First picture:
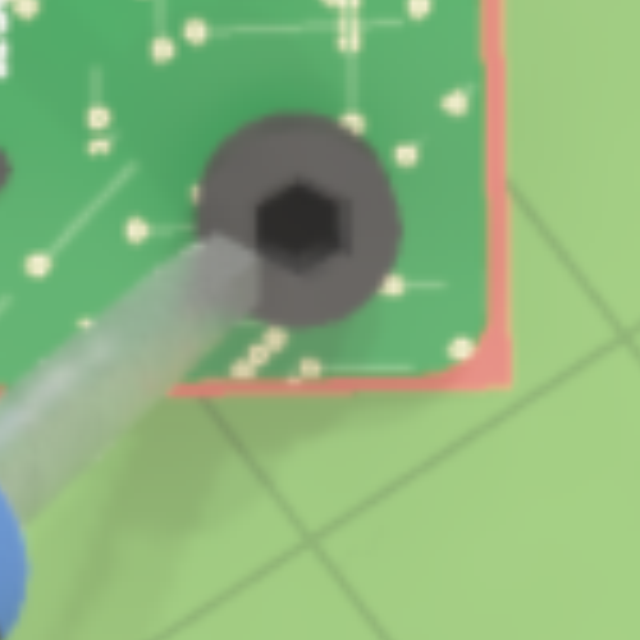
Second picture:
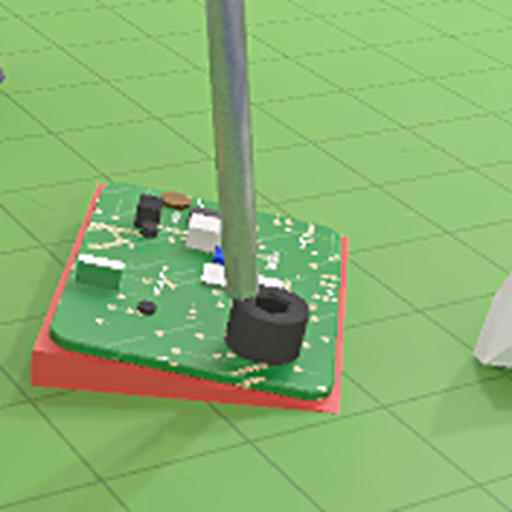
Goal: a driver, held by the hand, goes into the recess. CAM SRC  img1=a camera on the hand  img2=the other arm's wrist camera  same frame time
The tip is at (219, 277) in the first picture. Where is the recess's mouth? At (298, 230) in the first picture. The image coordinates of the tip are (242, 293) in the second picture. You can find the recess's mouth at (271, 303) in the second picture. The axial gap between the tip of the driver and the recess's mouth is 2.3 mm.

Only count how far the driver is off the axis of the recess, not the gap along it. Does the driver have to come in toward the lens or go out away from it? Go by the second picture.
out

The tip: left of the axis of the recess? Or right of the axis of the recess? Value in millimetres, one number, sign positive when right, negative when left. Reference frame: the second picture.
-6

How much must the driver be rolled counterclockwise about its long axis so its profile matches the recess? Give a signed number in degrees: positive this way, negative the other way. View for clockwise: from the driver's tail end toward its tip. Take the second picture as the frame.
0
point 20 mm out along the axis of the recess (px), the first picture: (308, 283)
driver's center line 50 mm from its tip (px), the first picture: (46, 430)
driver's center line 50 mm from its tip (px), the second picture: (228, 58)
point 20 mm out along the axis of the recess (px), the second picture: (291, 217)
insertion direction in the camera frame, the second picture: [-0.21, 0.84, 0.51]
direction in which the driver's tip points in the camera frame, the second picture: [0.04, 0.87, 0.50]
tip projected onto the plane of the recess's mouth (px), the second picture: (240, 303)
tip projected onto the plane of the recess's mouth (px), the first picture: (219, 270)
